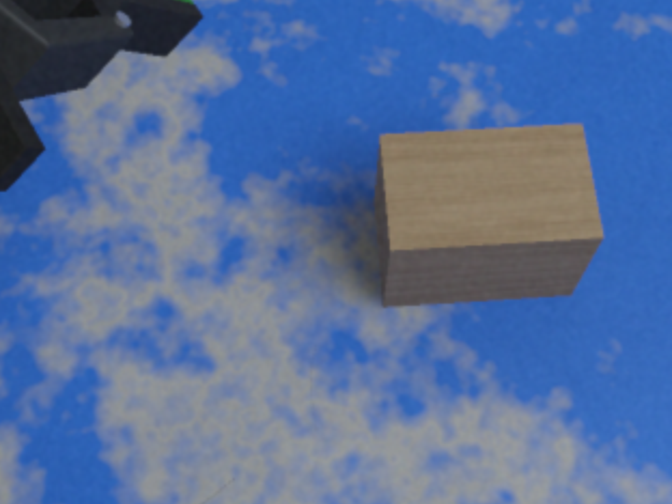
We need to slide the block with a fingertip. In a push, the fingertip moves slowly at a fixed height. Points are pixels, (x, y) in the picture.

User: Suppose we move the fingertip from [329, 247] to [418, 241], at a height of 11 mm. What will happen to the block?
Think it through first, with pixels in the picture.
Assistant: In the picture, it goes mostly right.
The center of mass is at [479, 218]. Projected to the push's height, it's at [473, 238].
The push's line passes through the center of mass.
Pushing right, through the center of mass, slides it with almost no turn.
Answer: It slides along with almost no turn.
